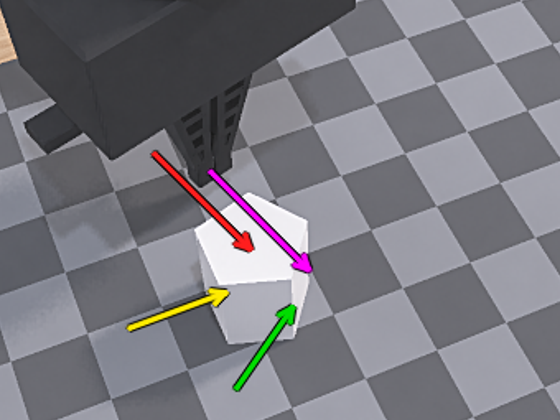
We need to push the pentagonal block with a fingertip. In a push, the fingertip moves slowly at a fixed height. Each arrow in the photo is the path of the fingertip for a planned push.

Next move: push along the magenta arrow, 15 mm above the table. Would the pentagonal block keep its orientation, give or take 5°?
No.
